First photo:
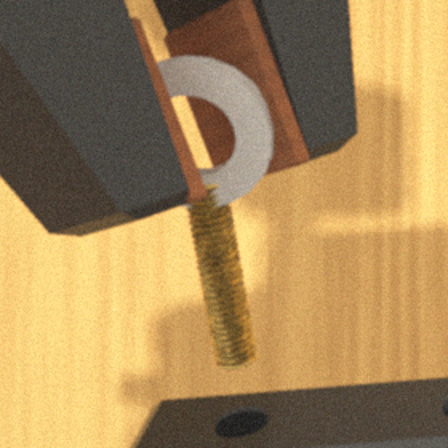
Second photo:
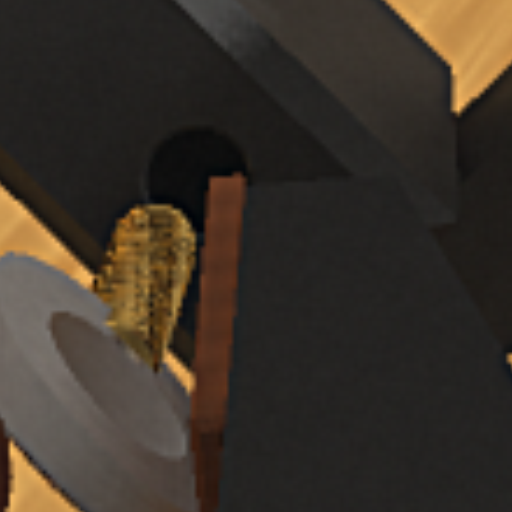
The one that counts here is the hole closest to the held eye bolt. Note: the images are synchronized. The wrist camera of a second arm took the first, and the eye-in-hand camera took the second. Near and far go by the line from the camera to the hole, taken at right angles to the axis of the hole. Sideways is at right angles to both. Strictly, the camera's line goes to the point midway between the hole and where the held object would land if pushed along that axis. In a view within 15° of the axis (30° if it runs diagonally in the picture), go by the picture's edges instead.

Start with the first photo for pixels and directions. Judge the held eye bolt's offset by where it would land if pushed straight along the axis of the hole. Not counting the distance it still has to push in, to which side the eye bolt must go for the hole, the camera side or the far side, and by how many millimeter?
To the camera side, 2 mm.

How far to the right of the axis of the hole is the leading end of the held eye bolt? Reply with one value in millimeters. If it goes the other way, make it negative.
1

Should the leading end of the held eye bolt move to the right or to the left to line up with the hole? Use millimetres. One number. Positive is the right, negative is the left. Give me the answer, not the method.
-1

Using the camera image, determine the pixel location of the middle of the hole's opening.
(240, 421)

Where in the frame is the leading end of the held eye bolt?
(236, 360)

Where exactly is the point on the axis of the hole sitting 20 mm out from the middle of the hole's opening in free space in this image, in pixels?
(204, 232)

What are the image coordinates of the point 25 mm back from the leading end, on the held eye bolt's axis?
(191, 111)

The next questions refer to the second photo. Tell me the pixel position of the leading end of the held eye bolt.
(154, 245)

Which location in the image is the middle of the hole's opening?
(197, 182)

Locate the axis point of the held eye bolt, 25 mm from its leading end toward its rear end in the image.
(90, 423)

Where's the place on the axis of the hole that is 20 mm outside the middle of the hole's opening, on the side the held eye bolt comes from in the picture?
(160, 301)

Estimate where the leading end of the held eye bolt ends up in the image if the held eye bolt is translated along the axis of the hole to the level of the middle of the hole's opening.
(165, 214)

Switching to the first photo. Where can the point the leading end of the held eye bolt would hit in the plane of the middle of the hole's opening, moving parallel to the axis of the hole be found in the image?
(245, 409)

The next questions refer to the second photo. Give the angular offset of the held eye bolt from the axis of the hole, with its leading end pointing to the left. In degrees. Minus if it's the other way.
0

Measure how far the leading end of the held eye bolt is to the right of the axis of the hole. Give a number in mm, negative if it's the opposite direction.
-2
